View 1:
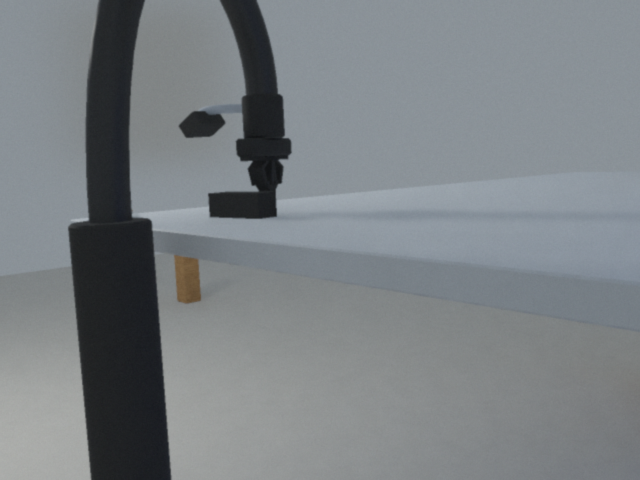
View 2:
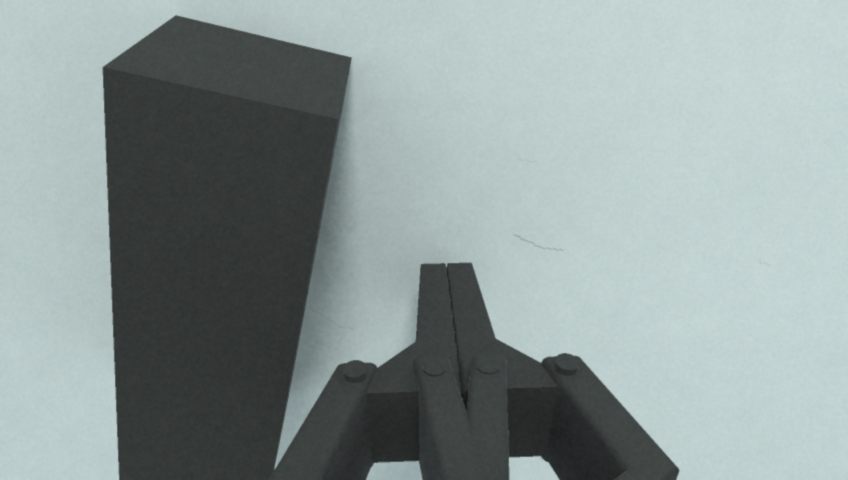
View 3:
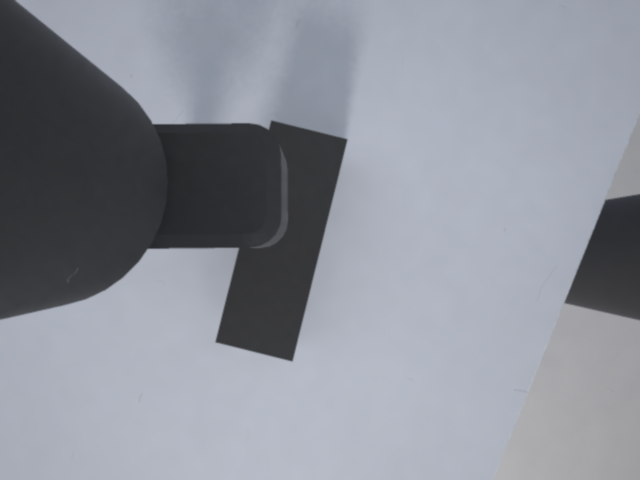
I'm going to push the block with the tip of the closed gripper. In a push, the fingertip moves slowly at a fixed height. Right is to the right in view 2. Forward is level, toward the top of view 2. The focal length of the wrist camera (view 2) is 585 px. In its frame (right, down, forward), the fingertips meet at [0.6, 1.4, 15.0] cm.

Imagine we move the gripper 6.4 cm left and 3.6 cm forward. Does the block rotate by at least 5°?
Yes
